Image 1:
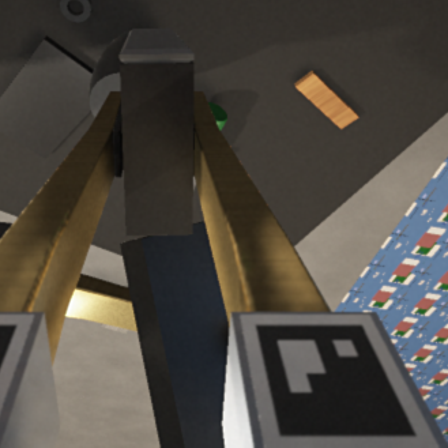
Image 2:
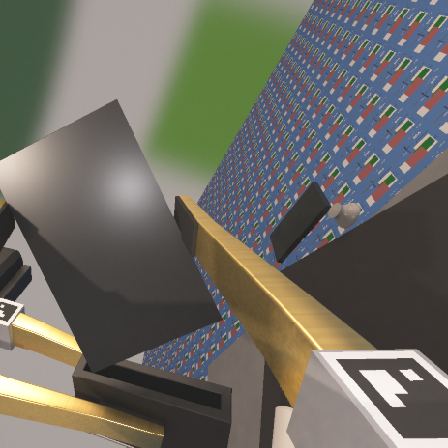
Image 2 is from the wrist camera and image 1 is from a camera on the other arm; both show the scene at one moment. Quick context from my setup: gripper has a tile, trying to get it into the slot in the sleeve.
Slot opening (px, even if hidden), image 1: [156, 179]
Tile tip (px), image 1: [170, 229]
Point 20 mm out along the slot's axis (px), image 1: [156, 237]
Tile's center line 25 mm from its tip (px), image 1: [189, 311]
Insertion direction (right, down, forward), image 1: [-0.01, -0.96, -0.27]
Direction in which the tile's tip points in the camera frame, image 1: [-0.22, -0.95, 0.22]
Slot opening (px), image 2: [148, 380]
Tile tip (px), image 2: [155, 343]
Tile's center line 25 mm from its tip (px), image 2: [129, 291]
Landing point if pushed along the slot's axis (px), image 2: [155, 373]
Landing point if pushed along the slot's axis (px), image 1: [170, 176]
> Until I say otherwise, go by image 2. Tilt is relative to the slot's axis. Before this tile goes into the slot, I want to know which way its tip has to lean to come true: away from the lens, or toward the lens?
Away from the lens
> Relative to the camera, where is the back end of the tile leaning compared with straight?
Away from the camera
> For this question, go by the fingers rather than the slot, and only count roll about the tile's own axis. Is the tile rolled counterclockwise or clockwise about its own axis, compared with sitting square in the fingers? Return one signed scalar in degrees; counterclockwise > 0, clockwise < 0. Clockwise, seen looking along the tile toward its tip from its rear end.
-5.6
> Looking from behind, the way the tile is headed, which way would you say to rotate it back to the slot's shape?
Clockwise.
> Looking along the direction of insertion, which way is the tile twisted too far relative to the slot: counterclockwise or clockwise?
counterclockwise
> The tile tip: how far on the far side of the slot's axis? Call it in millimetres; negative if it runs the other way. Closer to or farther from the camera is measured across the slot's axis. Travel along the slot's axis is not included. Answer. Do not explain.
3.9
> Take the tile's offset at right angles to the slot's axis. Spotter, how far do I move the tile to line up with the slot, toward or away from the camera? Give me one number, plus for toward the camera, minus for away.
+3.9 mm
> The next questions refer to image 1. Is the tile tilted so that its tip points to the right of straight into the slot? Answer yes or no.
no
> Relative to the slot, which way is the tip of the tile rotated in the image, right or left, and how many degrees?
Left, 12.2 degrees
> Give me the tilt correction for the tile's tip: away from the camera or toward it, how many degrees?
Toward the camera, 28.7°
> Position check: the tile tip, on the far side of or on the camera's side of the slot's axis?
Far side
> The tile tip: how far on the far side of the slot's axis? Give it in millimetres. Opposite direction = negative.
2.1
